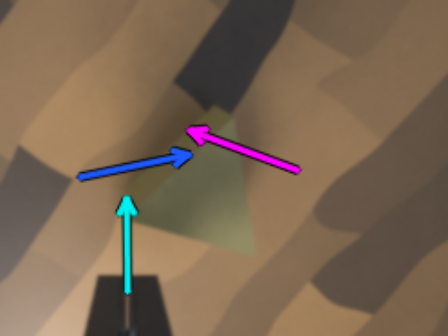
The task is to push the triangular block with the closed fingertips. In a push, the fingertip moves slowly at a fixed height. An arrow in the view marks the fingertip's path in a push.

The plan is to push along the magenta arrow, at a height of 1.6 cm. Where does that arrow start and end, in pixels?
From [297, 170] to [190, 130]

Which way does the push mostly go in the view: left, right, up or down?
left

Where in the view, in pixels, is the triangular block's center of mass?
[196, 185]

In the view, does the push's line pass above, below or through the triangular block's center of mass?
Above it

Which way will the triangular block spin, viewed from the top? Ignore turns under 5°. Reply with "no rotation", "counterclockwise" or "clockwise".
counterclockwise
